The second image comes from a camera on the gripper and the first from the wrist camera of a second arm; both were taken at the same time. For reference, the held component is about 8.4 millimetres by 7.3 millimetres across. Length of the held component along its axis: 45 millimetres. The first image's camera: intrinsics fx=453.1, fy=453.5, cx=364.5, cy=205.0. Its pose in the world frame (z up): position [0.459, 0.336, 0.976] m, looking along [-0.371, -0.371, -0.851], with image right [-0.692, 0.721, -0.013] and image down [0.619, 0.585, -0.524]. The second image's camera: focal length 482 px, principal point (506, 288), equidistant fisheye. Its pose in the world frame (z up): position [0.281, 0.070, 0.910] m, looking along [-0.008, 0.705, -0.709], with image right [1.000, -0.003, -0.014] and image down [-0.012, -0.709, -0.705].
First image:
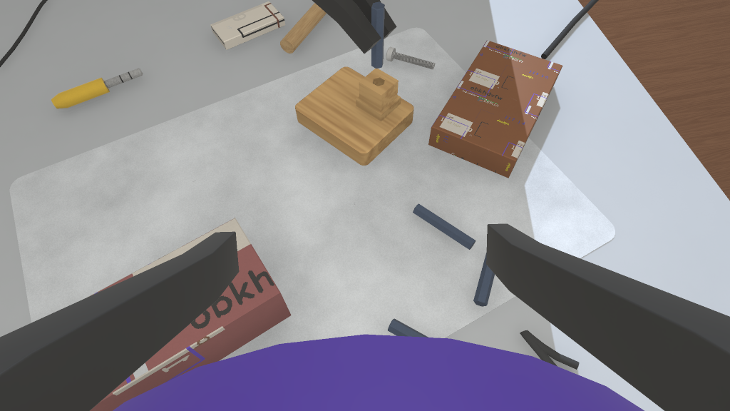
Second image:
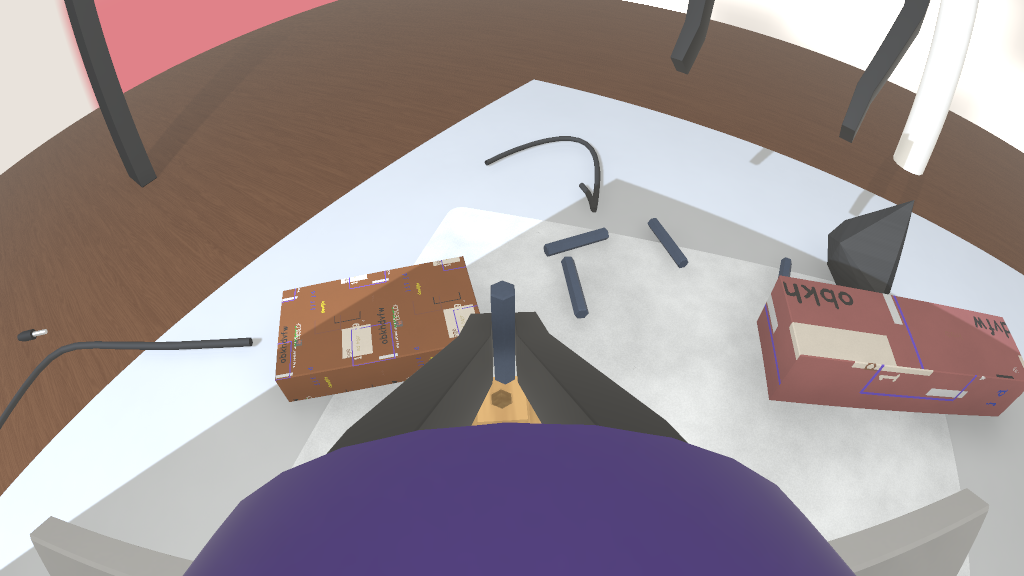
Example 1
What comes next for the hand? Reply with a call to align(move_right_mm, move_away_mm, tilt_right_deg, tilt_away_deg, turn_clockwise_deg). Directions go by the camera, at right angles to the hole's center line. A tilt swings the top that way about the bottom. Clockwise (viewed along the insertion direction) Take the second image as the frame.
align(-1.6, 0.0, 0, 0, -2)
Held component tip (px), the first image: (377, 65)
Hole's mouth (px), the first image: (378, 81)
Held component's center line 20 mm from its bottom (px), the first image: (377, 40)
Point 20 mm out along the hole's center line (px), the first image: (379, 58)
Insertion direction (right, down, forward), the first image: [0.01, 0.52, 0.85]
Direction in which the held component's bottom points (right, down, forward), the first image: [0.01, 0.52, 0.85]
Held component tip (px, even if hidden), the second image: (504, 375)
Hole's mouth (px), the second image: (501, 398)
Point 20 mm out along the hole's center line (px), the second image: (500, 369)
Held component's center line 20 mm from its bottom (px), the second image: (504, 342)
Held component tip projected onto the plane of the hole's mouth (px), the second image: (505, 398)
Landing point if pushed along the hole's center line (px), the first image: (377, 82)
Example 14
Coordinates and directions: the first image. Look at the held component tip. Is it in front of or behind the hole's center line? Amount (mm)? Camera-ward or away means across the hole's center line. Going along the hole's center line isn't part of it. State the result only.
1.2 mm in front
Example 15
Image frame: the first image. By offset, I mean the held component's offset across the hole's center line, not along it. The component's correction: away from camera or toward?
Away from the camera.
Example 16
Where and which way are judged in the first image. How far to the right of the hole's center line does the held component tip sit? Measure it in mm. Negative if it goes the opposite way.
-1.1
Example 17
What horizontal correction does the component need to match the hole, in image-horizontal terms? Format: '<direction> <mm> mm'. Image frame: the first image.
right 1.1 mm
